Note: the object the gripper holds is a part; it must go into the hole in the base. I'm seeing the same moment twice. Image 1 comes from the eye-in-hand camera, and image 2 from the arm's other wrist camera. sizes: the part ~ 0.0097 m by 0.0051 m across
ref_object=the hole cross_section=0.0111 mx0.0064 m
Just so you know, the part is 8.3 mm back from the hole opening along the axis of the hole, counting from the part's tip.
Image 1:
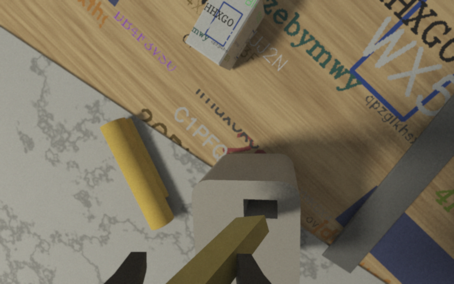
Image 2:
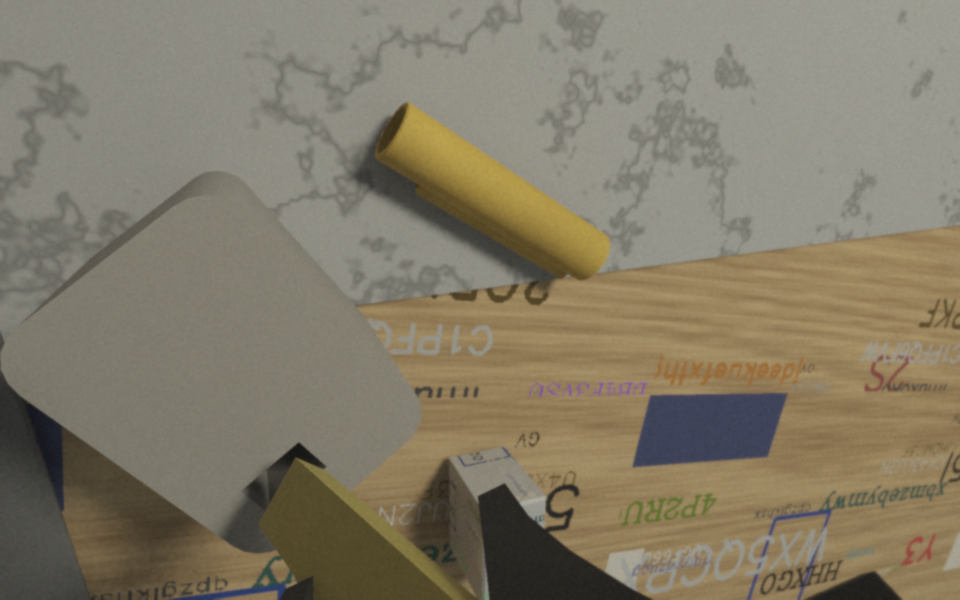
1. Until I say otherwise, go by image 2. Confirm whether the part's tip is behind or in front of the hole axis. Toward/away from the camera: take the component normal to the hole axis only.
in front

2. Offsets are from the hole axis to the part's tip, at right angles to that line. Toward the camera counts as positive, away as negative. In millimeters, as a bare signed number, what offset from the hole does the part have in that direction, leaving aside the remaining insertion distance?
2.2

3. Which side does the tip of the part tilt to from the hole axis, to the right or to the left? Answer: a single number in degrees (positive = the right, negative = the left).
-14

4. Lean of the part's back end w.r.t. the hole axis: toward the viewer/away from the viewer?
toward

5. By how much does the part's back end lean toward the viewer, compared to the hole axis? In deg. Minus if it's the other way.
11

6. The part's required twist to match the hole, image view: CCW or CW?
CW

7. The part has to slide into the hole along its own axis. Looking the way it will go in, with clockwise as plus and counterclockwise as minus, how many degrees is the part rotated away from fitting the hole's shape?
-15°

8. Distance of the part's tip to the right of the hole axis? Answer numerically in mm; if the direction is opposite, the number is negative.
0.8

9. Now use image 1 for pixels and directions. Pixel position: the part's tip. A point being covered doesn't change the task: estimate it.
(252, 224)

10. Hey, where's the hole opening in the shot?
(260, 208)

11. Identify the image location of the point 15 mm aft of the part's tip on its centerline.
(229, 250)

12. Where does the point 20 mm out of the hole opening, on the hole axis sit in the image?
(255, 240)

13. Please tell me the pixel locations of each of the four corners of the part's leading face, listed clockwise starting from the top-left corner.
(236, 217), (264, 215), (269, 231), (240, 233)

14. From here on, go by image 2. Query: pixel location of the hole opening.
(284, 478)

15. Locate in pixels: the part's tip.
(292, 496)

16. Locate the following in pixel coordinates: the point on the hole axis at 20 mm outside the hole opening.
(297, 568)

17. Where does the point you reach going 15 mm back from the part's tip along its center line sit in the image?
(332, 539)

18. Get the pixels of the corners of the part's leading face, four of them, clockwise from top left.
(295, 457), (325, 470), (290, 534), (258, 523)

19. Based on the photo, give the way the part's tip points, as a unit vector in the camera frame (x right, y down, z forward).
[-0.57, -0.08, 0.82]

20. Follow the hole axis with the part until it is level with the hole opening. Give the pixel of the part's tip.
(288, 464)

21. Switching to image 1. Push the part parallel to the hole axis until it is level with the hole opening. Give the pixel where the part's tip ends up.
(254, 212)

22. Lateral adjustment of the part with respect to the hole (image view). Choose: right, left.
Right

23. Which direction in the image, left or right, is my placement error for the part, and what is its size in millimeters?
Left, 1.6 mm

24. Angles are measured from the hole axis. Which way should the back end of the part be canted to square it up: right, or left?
It should be canted right.

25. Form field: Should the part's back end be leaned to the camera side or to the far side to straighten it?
The back end should be leaned 4° to the camera side.
